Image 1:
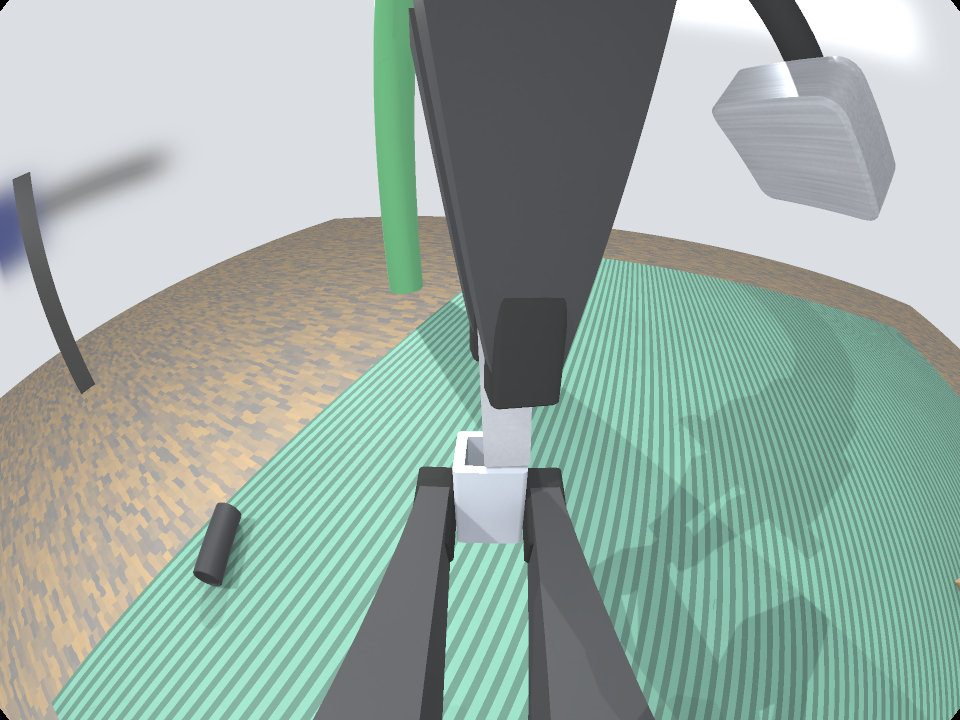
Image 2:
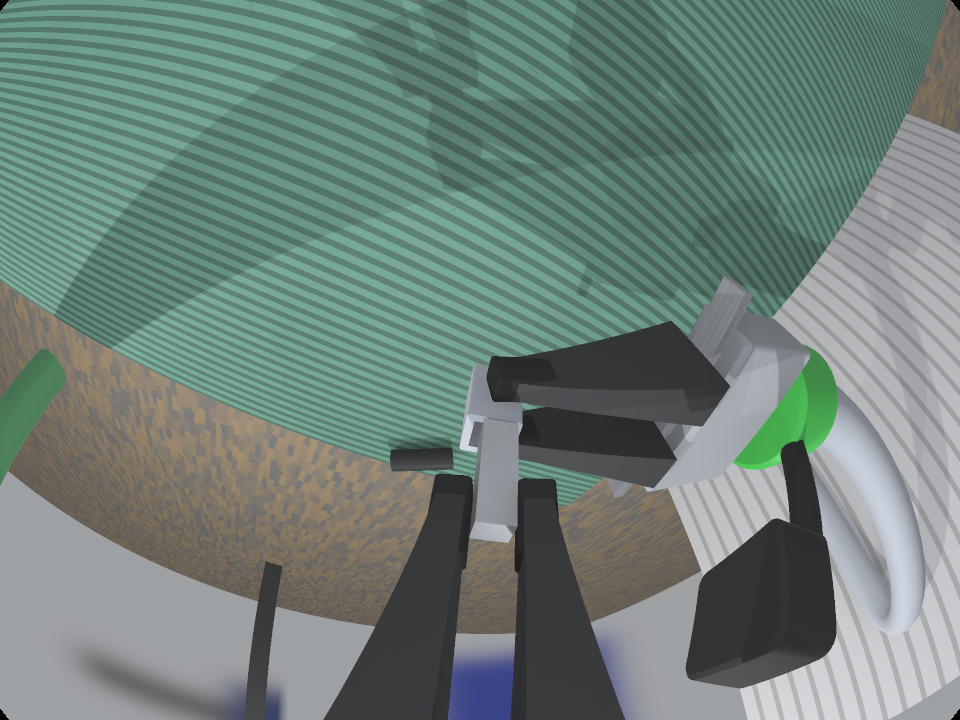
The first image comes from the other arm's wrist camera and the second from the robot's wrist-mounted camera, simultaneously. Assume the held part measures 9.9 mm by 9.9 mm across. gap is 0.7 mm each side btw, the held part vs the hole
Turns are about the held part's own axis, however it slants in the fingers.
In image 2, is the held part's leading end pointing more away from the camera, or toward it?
away
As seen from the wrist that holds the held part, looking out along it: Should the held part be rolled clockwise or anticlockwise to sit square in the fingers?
anticlockwise
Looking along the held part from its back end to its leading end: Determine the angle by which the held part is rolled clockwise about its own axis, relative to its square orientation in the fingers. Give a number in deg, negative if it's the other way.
10
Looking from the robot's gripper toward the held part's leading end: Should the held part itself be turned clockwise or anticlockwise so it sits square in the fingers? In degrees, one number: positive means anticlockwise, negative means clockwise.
10
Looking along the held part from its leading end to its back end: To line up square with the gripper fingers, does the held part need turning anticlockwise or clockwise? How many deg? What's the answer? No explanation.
clockwise, 10 degrees
